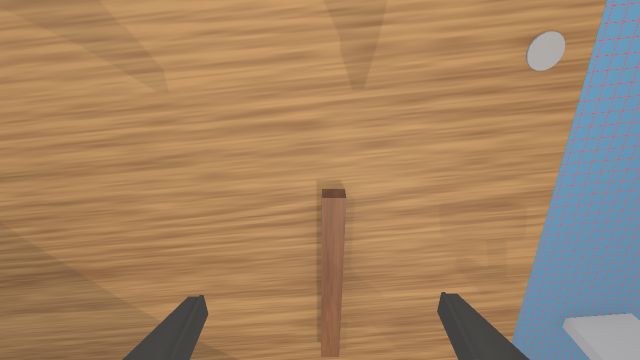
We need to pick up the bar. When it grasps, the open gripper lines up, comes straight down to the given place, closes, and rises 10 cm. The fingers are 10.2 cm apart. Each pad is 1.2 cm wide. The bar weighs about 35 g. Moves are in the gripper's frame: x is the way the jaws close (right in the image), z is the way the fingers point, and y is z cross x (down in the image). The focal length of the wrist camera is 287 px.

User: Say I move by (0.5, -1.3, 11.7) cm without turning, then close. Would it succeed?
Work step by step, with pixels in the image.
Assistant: Open fingertips: (262, 170) and (392, 168)
Their height above the table: 0.4 cm
Way in: clear.
Between the pads: nothing. They close 1.3 cm to the side of it.
Answer: No.

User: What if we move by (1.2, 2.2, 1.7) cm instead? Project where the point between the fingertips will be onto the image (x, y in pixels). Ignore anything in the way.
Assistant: (346, 306)

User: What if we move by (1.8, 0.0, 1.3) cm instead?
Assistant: (359, 280)

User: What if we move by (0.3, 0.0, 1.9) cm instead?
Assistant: (327, 271)

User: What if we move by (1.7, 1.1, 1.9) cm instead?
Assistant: (355, 287)

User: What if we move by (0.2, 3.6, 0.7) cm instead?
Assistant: (326, 341)

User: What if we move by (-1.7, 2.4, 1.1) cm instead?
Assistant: (289, 319)

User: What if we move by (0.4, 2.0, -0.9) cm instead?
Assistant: (332, 352)

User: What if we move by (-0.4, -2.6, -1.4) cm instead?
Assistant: (311, 282)
